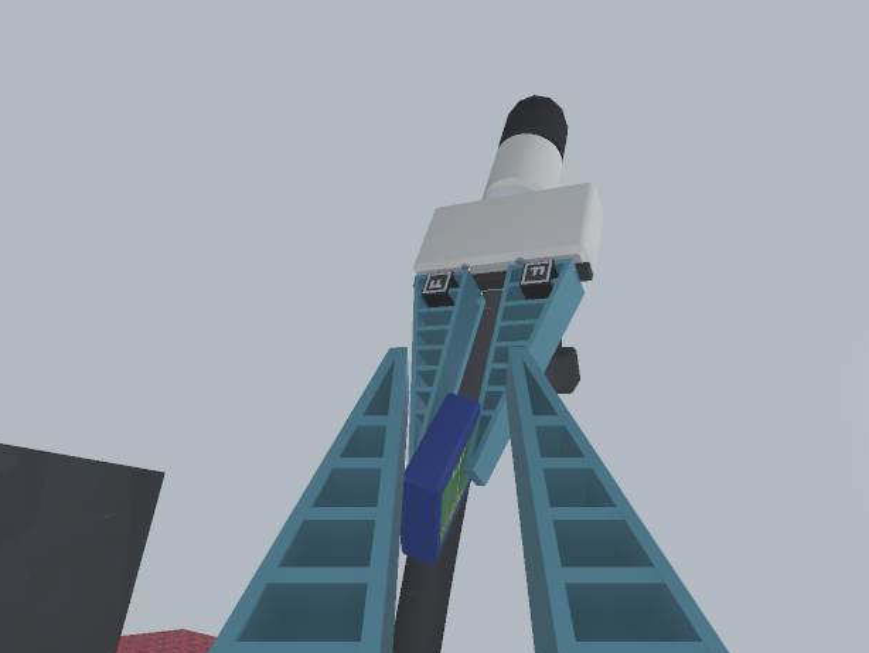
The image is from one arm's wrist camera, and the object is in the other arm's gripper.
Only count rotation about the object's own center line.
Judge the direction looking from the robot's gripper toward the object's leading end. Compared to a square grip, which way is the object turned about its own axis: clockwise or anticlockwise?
anticlockwise
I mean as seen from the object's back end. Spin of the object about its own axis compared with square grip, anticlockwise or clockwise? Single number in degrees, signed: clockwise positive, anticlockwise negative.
-20
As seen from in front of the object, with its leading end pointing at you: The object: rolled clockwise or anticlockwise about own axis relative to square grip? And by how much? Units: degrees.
20 deg clockwise
